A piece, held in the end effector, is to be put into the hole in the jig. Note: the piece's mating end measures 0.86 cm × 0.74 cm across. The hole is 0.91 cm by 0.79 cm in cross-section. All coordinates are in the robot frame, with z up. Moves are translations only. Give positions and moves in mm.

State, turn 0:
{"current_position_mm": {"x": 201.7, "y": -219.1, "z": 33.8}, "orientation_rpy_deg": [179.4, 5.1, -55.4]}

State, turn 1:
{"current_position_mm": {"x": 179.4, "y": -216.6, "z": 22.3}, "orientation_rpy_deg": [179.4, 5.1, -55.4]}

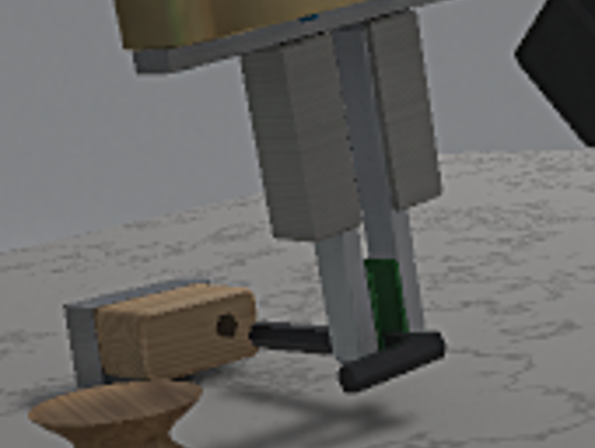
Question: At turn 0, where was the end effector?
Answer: {"x": 201.7, "y": -219.1, "z": 33.8}
